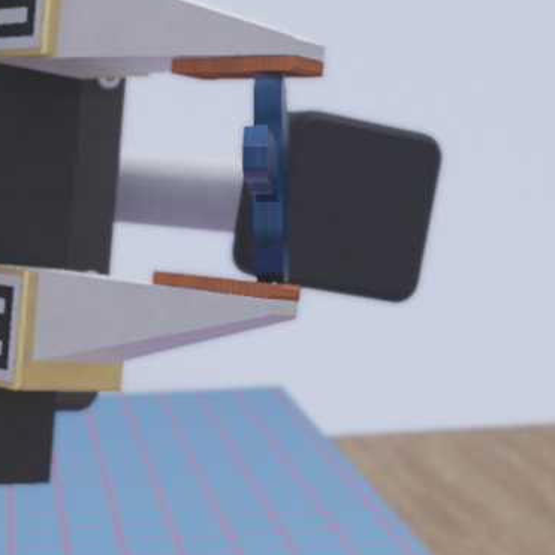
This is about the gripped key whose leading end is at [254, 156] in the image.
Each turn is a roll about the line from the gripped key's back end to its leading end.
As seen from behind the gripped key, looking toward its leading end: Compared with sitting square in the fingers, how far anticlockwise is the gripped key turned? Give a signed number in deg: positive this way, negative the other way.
-6.3
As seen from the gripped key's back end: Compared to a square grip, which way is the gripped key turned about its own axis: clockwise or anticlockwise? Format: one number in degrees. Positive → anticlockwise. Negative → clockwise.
-6.3
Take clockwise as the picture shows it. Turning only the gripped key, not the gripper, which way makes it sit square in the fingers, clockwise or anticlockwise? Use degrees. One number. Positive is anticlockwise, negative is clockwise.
-6.3
